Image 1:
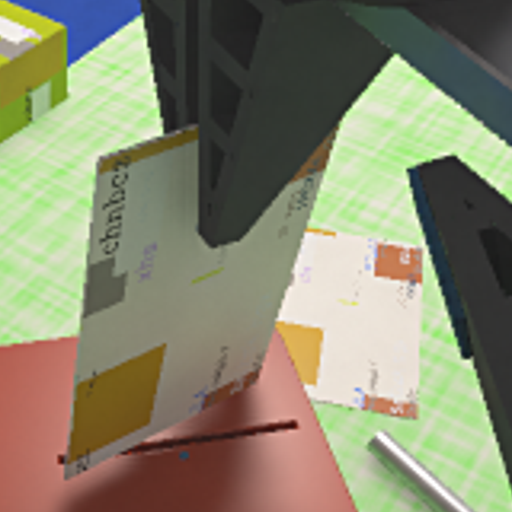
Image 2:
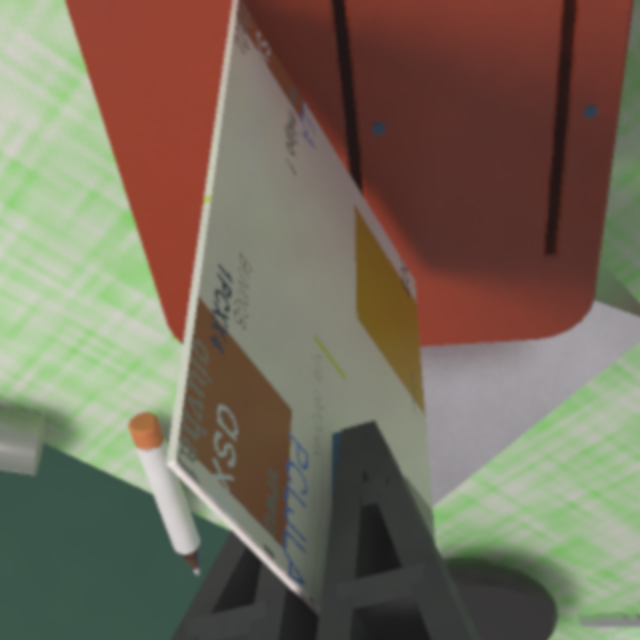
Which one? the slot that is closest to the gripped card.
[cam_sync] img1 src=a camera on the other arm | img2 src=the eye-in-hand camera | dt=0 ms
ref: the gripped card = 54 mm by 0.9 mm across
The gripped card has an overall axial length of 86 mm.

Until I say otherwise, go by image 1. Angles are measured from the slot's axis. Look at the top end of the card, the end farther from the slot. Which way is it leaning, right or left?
Right
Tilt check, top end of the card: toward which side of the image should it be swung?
Left
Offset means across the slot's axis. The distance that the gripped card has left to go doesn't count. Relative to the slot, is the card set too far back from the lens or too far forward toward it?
Too far back from the lens, 1.9 mm.
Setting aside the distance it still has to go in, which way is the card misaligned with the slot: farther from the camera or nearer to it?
Farther
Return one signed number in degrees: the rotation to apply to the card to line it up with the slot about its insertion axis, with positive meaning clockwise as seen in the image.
24
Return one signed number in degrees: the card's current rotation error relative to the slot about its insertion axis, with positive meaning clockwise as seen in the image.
-24
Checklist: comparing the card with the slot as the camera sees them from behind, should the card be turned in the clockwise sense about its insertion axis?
Yes
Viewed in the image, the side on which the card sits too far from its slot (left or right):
Left
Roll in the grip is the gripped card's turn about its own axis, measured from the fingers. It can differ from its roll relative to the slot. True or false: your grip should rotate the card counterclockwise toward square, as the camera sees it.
False
